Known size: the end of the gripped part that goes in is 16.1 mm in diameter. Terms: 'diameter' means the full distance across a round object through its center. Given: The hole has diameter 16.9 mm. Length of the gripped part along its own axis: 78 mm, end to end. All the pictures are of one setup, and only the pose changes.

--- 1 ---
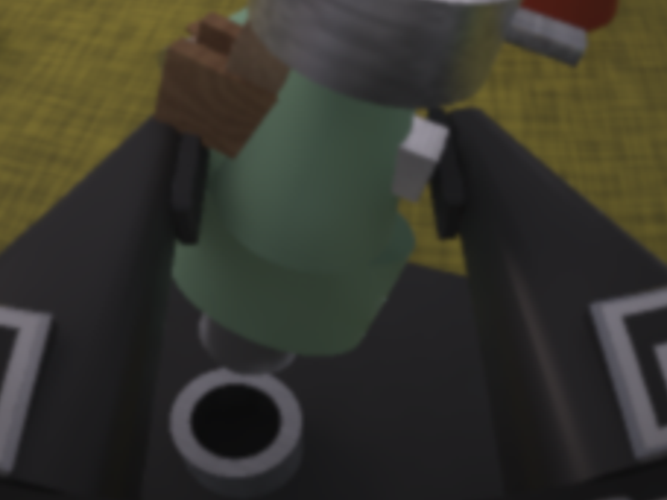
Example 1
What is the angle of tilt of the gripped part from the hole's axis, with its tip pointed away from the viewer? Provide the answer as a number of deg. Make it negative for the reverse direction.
-3
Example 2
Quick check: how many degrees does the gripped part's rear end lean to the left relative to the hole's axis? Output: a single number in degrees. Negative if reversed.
-17
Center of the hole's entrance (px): (235, 420)

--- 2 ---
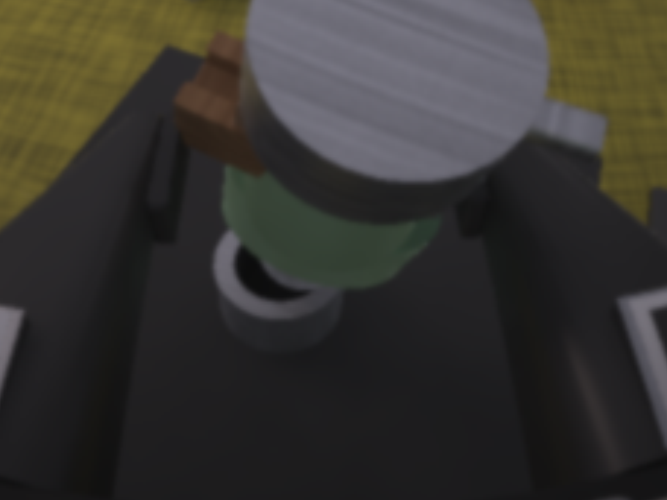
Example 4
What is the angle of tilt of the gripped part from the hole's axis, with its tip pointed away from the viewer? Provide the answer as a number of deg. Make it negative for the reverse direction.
16
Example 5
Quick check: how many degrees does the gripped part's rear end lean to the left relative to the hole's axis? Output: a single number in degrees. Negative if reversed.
-6
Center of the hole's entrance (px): (280, 262)

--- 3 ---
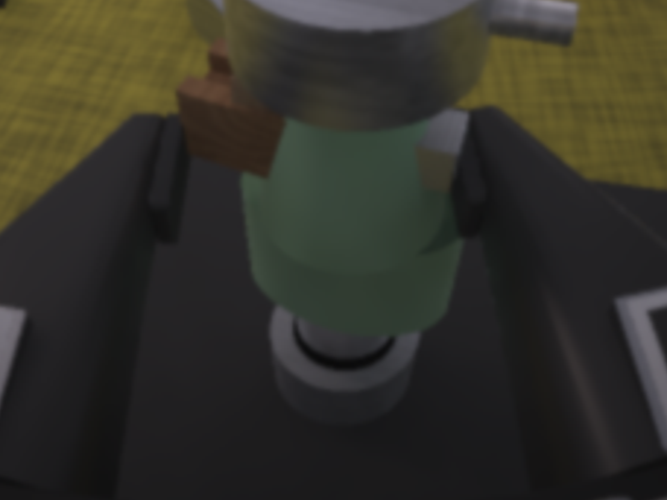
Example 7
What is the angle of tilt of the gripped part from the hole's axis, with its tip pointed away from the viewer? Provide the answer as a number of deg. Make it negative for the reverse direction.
0
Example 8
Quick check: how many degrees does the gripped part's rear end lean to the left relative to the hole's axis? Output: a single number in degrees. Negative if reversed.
0
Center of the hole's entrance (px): (345, 327)

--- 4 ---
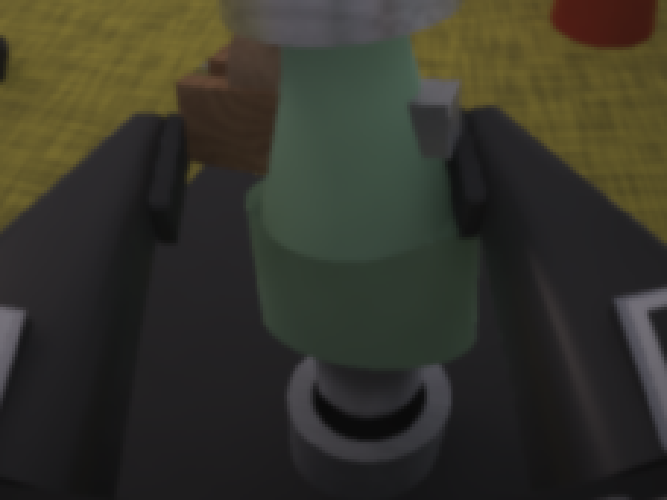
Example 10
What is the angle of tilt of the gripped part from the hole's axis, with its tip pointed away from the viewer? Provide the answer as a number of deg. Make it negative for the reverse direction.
-10
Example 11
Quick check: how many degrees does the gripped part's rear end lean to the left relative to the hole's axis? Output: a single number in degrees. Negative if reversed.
6
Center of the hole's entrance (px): (369, 395)

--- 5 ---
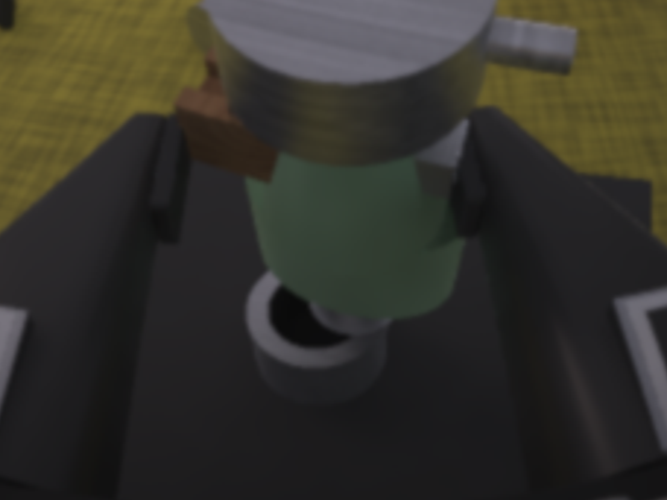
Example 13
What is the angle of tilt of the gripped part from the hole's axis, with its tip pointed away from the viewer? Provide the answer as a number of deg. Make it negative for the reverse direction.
9
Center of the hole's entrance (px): (317, 308)

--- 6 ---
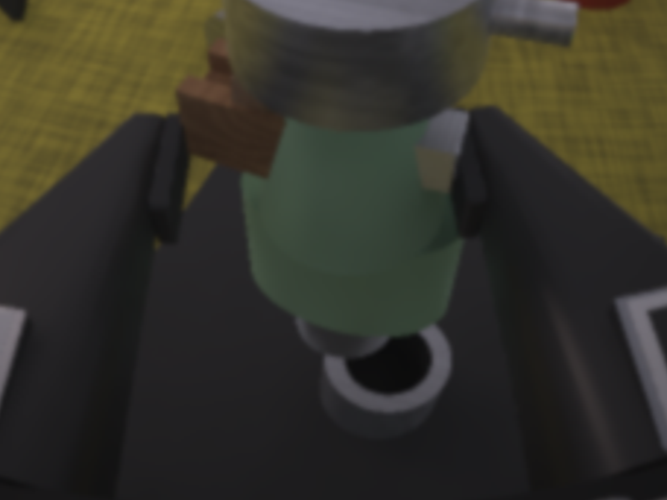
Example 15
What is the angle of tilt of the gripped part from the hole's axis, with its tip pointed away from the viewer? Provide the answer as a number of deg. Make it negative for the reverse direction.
0
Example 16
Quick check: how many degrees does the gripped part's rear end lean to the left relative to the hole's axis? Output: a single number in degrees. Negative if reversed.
3
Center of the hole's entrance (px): (388, 357)

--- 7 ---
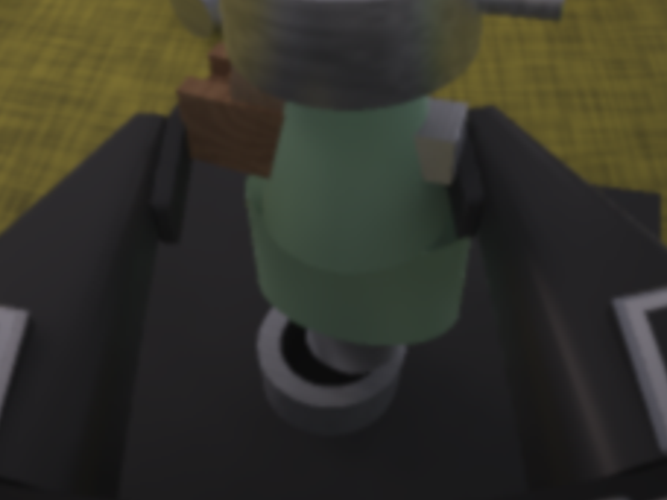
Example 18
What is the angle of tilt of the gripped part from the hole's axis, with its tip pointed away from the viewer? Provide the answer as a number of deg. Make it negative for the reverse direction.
-7
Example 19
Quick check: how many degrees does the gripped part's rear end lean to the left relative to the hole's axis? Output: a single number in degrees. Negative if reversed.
3
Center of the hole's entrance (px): (331, 342)

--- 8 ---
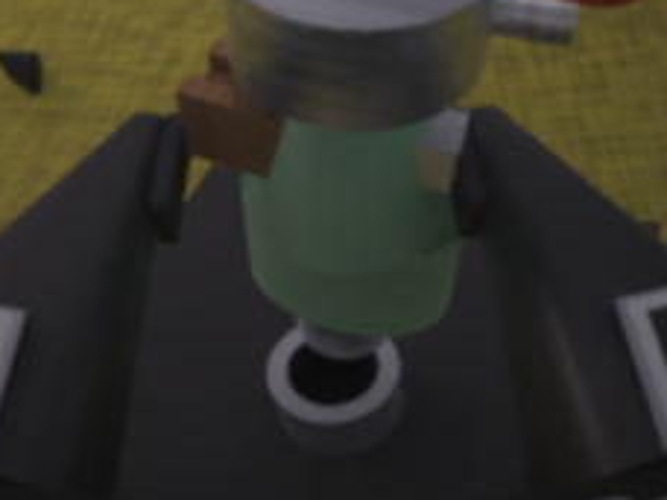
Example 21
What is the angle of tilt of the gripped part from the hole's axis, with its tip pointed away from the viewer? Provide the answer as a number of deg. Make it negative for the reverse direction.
5
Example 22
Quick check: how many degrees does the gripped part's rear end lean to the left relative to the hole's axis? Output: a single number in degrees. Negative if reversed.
-6
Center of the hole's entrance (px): (332, 367)
